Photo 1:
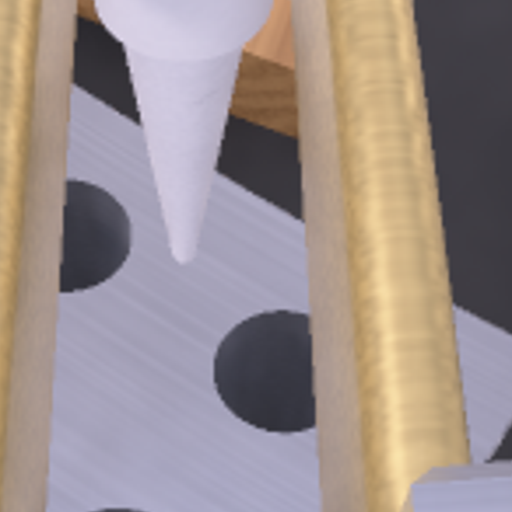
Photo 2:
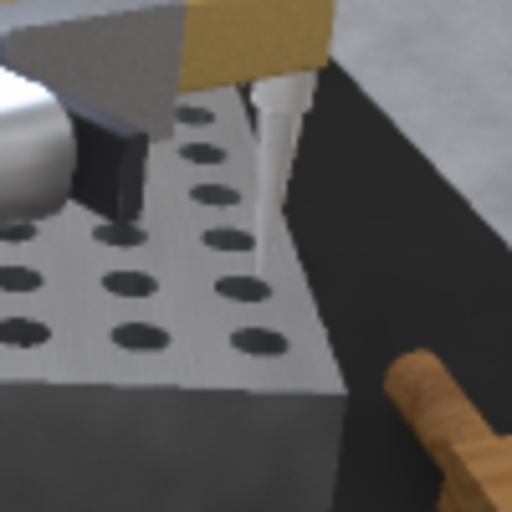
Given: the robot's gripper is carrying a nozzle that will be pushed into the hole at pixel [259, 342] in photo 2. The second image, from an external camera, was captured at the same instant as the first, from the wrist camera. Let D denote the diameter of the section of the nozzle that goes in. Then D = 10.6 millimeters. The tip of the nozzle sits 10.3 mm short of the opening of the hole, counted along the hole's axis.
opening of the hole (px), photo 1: (283, 370)
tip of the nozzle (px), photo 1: (183, 253)
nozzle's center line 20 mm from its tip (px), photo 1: (183, 148)
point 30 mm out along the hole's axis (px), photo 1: (316, 241)
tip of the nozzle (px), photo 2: (261, 276)
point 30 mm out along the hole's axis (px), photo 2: (274, 224)
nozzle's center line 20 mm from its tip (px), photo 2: (270, 197)
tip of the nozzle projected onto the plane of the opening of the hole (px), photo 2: (256, 315)
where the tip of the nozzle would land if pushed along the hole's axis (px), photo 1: (180, 296)
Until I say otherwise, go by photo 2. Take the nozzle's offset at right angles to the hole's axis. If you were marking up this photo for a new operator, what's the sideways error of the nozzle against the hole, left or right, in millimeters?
Left, 1.5 mm
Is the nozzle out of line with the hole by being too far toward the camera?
No
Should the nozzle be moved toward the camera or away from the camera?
toward the camera
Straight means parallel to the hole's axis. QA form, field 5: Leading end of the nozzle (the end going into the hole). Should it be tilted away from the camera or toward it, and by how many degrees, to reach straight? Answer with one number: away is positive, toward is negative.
3°
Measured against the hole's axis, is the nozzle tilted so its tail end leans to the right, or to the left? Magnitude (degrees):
0°
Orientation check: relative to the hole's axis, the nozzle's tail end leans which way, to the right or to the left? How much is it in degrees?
0°
